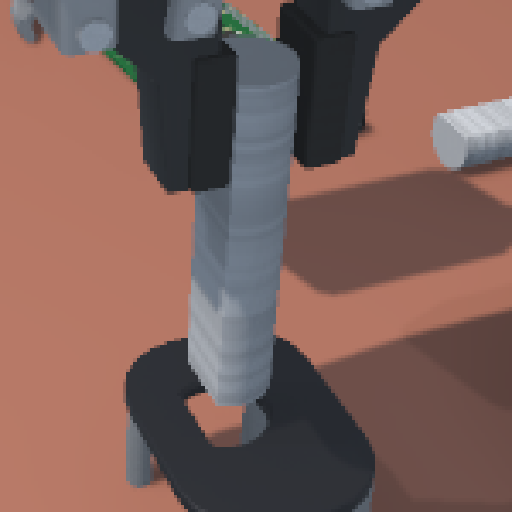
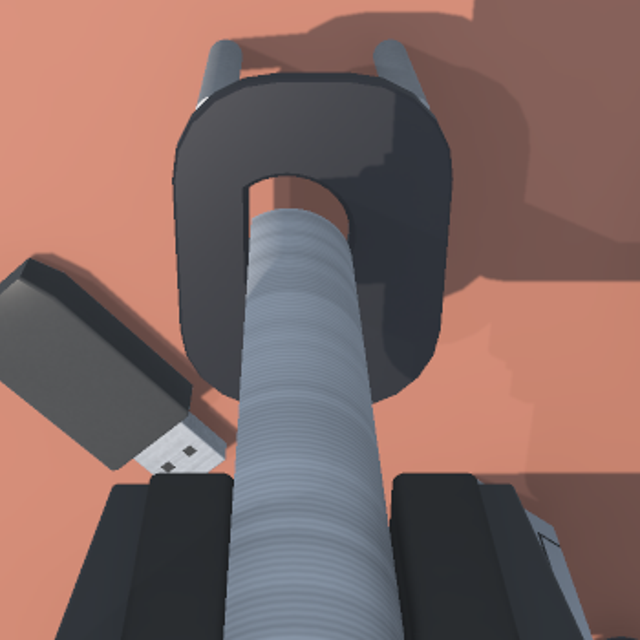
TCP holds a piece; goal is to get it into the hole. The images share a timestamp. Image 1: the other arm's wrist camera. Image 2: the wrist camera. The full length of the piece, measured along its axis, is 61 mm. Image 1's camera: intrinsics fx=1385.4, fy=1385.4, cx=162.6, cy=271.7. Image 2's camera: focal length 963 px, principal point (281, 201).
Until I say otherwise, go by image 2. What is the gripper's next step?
It's lined up and straight, so push it straight in.
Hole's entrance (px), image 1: (222, 411)
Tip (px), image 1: (225, 376)
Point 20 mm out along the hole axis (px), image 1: (228, 323)
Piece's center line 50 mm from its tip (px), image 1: (242, 128)
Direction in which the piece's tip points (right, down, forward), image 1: [-0.03, 0.79, 0.61]
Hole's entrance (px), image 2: (286, 236)
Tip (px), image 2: (288, 265)
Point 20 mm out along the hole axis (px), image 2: (287, 319)
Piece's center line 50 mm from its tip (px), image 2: (292, 588)
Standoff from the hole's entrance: 8 mm
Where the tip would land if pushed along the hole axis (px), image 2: (288, 235)
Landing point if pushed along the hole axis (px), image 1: (222, 410)
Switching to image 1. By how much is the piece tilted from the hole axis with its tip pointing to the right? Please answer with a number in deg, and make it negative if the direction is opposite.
0
